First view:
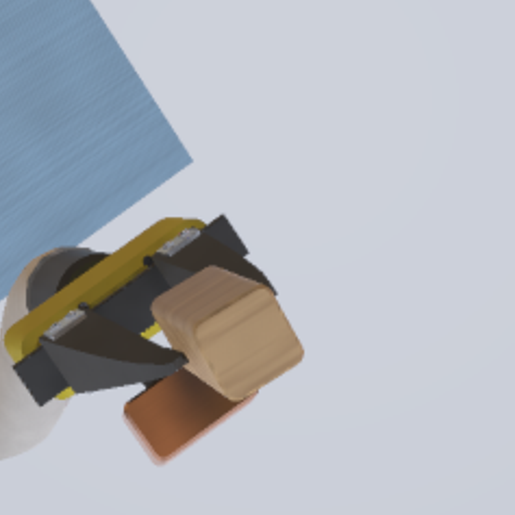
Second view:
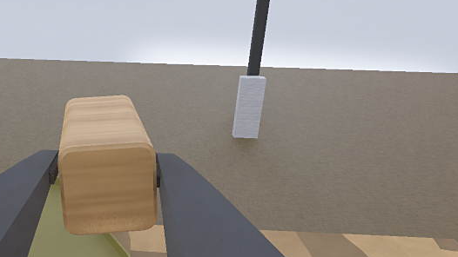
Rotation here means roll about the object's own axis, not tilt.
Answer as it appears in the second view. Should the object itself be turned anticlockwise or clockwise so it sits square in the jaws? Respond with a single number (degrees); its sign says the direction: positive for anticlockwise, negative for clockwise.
-4
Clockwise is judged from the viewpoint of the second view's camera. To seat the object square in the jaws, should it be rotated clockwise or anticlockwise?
Clockwise
